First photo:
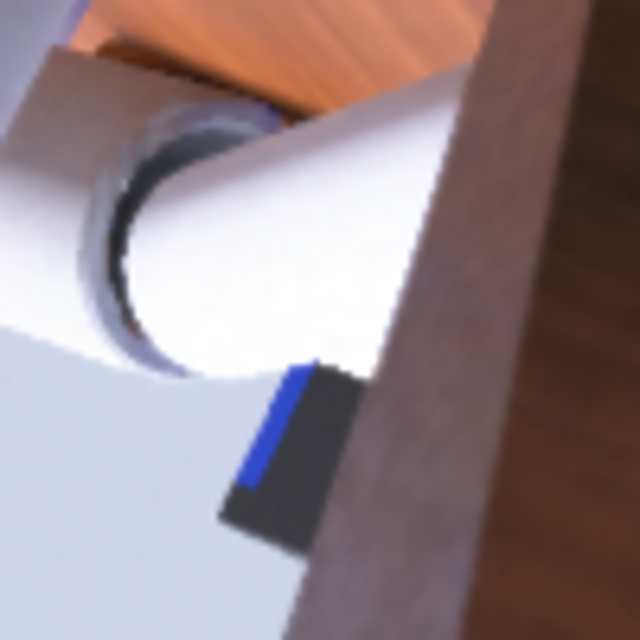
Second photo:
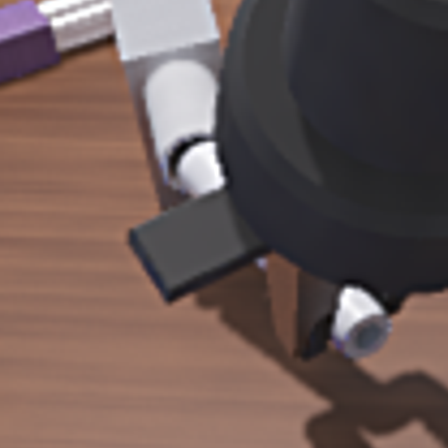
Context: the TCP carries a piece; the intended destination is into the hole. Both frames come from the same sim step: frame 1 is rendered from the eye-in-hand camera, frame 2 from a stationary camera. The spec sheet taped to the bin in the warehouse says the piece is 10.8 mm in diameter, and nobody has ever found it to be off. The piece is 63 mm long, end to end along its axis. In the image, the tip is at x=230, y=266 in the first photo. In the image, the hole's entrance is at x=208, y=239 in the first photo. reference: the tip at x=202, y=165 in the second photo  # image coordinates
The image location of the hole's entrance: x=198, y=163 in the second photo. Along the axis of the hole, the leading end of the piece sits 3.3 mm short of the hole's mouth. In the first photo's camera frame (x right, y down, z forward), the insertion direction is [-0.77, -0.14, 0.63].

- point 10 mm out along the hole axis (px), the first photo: x=335, y=280
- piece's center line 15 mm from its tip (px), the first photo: x=367, y=224
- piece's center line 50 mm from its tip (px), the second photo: x=332, y=300
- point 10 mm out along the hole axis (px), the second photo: x=204, y=186
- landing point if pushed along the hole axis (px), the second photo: x=200, y=158
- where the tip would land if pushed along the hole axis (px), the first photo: x=189, y=253
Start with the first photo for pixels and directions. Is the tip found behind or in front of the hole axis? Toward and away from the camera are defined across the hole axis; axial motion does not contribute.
in front
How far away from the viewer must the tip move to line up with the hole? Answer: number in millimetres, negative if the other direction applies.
+1
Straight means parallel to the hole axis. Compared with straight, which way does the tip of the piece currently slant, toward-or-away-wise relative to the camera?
Away from the camera
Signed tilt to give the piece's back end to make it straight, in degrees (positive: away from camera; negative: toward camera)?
+19°
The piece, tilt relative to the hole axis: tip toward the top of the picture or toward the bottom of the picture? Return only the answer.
down
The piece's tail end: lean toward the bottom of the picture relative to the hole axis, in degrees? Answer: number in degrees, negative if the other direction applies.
-14
